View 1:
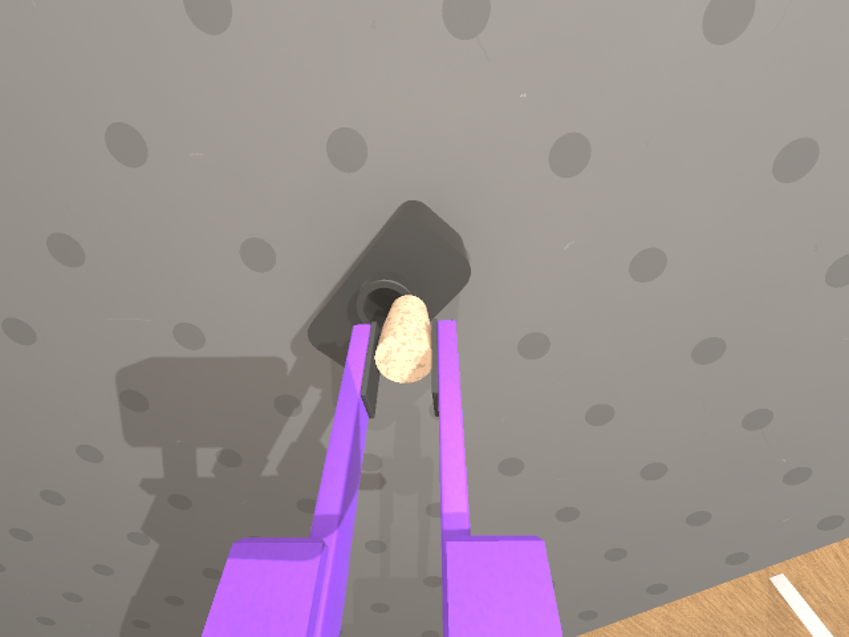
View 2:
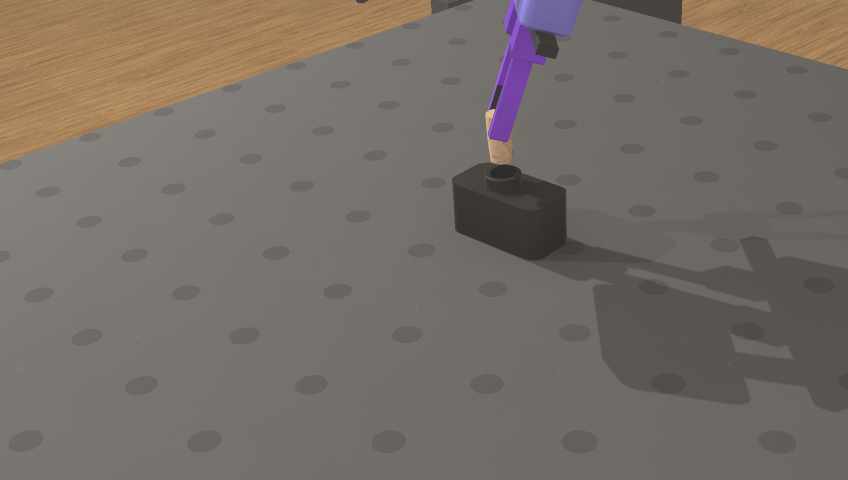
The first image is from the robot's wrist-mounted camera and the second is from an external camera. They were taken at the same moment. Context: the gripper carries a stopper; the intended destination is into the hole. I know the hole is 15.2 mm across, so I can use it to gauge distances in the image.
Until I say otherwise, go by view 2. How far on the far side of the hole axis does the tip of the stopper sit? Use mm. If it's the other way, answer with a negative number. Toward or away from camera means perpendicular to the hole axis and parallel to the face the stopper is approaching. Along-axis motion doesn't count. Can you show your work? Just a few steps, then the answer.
View 2: leading end at [501, 159], hole at [503, 172]
View 1: leading end at [408, 311], hole at [385, 308]
Let g be the gap along the axis, d the offset away from view 2's camera, and s the offset to the right in view 2
s ≈ -0.7 mm
In view 2 it looks 7.3 mm out along the axis: 0.9 g + 0.45 d = 7.3
In view 1 it looks 7.5 mm across the axis (right is positive): 0.95 d + 0.31 s = 7.5
Solving: g = 4.0 mm, d = 8.1 mm
Answer: 8.1
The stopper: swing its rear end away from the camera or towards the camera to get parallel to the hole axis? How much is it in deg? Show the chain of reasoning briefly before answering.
Leading end at [501, 159]
10 mm back along its center line: [500, 143]
If it were straight, that would be at [500, 143]
The difference has a component of 0.1 px away from the camera
At about 0.76 px/mm, that's 0.1 / 0.76 = 0.1 mm
Its rear end leans asin(0.1 / 10) = 1° that way, so its leading end points towards the camera
Answer: 1° towards
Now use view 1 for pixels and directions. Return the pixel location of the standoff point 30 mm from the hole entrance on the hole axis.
[372, 358]
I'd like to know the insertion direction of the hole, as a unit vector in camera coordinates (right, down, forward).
[0.02, -0.46, 0.89]
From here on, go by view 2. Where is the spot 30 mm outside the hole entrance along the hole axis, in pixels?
[501, 123]
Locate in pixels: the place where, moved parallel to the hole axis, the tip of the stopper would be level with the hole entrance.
[501, 166]
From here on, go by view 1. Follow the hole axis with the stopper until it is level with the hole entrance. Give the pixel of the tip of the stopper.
[409, 306]
